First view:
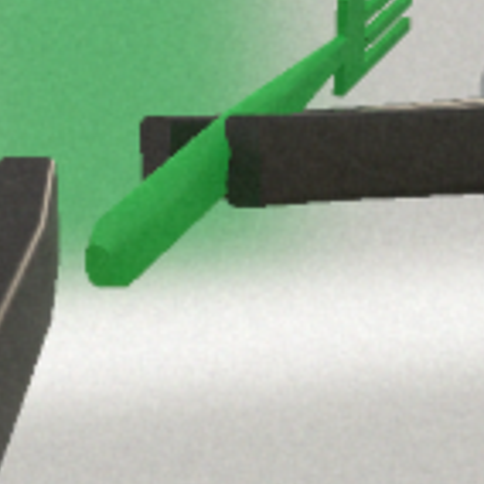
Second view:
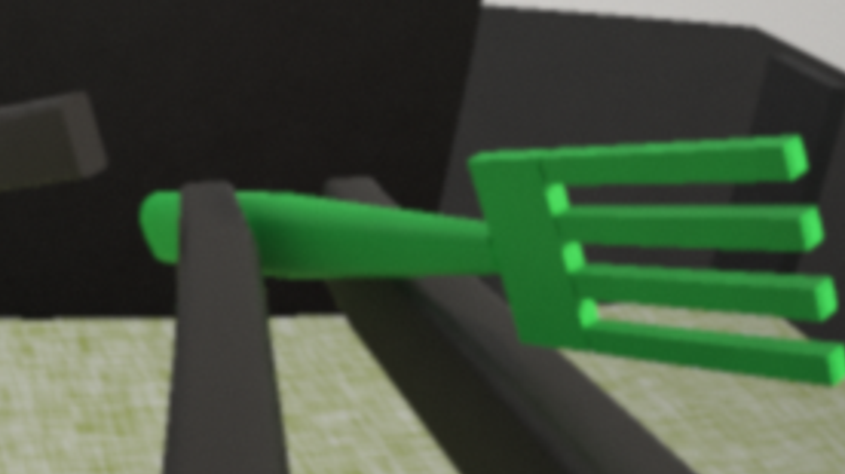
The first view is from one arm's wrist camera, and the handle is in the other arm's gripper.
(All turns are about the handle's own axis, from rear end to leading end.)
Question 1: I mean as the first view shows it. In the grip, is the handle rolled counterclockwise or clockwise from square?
Clockwise
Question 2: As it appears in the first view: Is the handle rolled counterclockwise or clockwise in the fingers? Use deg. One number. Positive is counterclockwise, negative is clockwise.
-20
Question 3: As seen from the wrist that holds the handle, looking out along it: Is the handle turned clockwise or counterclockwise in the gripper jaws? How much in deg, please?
Counterclockwise, 20°
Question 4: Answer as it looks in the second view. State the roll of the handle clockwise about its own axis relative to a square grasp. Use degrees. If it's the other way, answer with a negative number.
-20
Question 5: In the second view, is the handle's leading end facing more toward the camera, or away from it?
Away
